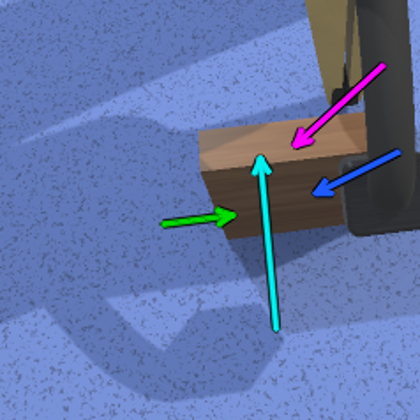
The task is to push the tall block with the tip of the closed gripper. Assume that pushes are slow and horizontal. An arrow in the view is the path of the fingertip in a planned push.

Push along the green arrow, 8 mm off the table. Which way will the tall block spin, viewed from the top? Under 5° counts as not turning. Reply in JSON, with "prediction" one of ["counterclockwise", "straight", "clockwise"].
{"prediction": "straight"}
